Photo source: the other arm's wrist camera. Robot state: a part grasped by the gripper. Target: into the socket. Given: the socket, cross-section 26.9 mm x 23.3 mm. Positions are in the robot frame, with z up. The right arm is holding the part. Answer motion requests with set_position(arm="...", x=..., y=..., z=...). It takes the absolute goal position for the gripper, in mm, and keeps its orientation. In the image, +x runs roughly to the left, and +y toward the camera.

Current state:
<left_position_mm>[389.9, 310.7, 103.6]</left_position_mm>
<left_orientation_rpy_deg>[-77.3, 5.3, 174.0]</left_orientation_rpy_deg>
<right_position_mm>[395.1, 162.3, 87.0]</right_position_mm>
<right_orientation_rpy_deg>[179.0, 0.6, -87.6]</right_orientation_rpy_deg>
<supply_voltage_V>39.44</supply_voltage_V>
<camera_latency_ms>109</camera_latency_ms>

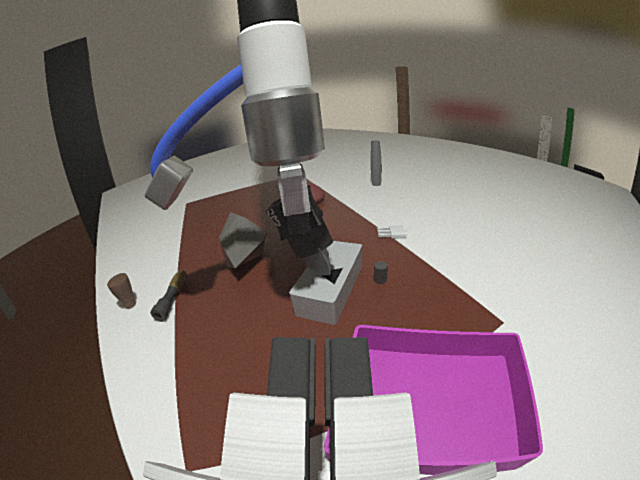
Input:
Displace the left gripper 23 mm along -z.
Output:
set_position(arm="left", x=389.9, y=310.7, z=80.6)
